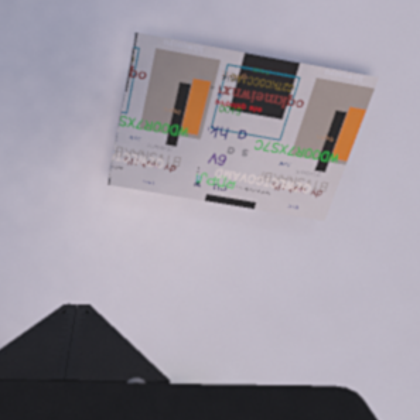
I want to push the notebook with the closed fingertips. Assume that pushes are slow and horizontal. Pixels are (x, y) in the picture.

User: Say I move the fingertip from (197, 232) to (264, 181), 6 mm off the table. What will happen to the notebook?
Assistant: It slides, and turns counterclockwise by about 15° (seen from above).
